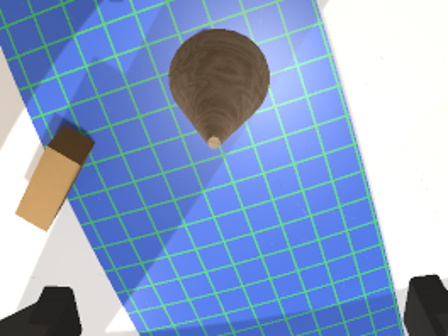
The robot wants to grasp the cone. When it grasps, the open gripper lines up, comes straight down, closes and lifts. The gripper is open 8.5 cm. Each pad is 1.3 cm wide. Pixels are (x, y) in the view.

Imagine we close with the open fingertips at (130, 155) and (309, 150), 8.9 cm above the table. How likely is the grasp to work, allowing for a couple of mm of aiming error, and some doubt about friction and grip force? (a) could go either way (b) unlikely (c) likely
b
